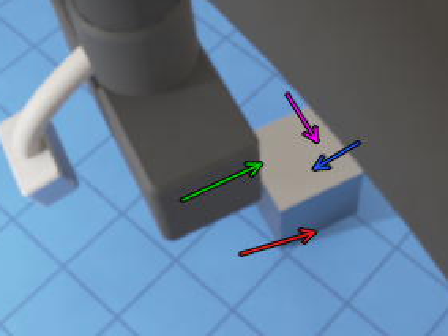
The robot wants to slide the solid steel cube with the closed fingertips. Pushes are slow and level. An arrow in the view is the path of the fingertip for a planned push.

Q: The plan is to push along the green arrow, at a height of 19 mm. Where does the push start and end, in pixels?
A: From [182, 200] to [260, 164]

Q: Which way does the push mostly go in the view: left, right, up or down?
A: right

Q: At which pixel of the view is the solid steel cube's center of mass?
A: [299, 177]

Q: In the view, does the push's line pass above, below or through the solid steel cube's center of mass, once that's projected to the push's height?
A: Above it

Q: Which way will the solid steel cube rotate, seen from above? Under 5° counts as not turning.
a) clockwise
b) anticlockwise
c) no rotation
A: a
